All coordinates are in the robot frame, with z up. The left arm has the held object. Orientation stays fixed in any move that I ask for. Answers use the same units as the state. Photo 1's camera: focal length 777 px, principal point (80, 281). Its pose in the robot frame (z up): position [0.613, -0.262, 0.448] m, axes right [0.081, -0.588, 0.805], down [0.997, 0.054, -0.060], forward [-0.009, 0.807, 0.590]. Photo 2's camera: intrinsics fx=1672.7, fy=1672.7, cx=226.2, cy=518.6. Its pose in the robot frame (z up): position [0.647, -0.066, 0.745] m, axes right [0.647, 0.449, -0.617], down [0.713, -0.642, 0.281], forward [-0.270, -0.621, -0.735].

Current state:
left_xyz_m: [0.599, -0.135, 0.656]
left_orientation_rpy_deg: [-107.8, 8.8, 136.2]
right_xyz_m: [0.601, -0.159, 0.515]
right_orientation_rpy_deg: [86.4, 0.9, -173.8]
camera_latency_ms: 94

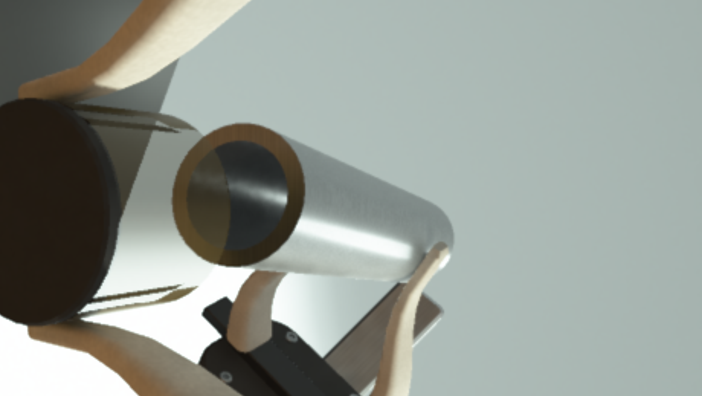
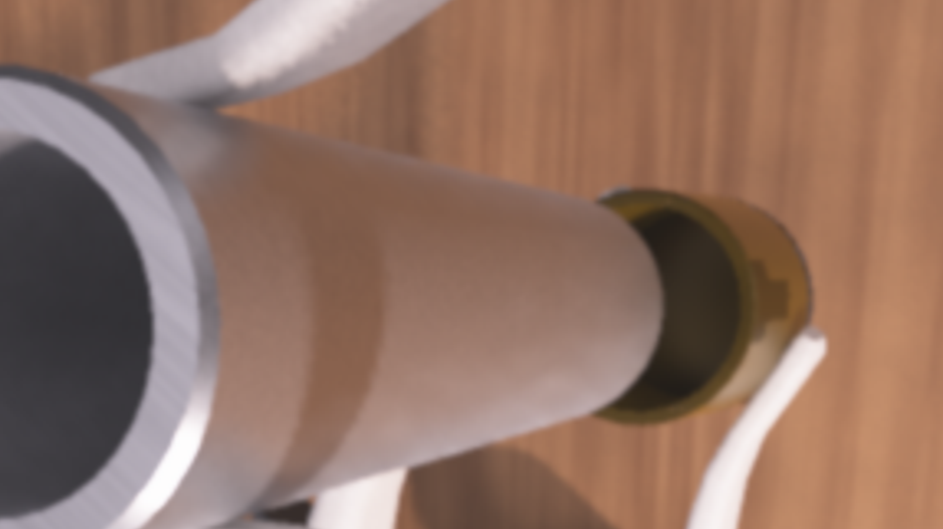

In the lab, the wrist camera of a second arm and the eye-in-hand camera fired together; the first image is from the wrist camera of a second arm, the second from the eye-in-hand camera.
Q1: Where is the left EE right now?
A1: [0.599, -0.135, 0.656]

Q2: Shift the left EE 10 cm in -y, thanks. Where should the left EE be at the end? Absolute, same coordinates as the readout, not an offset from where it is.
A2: [0.599, -0.235, 0.656]

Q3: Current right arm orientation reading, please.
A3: [86.4, 0.9, -173.8]

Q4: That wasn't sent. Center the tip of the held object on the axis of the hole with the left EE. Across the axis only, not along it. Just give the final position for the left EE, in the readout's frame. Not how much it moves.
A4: [0.601, -0.134, 0.656]
